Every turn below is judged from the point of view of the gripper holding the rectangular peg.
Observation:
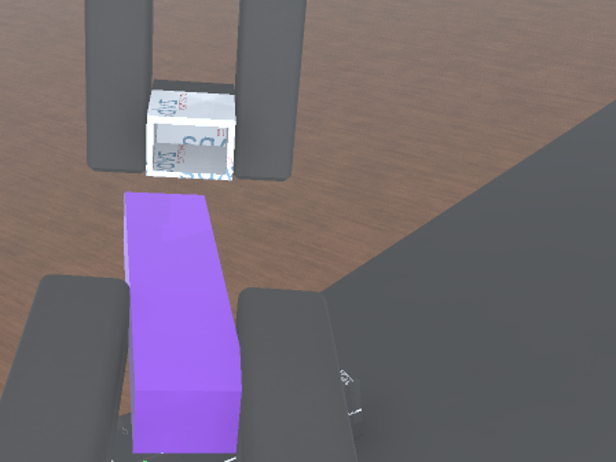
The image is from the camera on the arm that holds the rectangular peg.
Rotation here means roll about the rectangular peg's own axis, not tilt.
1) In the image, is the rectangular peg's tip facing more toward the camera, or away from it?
Away

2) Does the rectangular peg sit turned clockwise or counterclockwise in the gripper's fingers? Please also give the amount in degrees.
0°
